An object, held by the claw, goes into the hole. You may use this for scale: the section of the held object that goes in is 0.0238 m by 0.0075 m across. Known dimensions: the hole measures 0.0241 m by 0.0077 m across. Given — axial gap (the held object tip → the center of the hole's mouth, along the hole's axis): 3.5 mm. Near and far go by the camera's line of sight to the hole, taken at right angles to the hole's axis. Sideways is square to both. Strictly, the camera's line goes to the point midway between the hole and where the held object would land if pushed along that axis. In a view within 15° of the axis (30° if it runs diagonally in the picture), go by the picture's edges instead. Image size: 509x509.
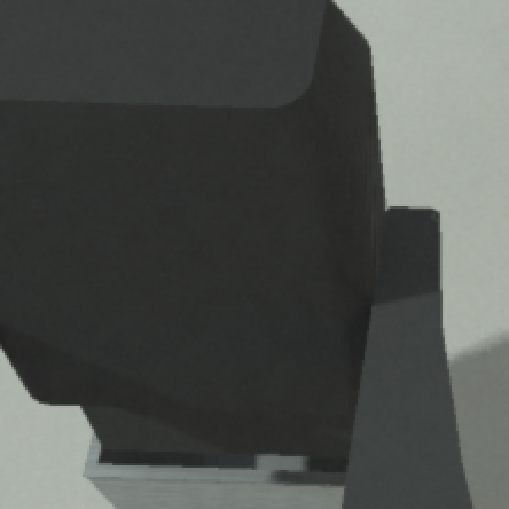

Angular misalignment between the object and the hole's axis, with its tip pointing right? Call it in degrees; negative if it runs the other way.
-4
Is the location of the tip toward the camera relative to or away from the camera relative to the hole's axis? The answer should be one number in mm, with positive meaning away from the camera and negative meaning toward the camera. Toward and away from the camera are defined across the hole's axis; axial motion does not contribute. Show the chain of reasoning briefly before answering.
Tip at x=241, y=415, hole at x=231, y=426
Gap along the axis ≈ 3.5 mm
Pushed straight in, it lands at x=247, y=427
Its miss has a component of 8.9 px toward the camera
Scale that way ≈ 9.99 px/mm
Offset = 8.9 / 9.99 = 0.9 mm
So: -0.9
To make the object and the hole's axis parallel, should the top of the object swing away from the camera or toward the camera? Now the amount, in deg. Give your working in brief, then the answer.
If it were straight, the object would be seen about 21° from end-on
It's seen about 26° from end-on
Its top leans 26 - 21 = 5° away from the camera, so its tip points toward the camera
So: Toward, 5°
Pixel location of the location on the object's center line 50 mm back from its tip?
x=131, y=77
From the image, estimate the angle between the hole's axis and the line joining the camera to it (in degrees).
21°
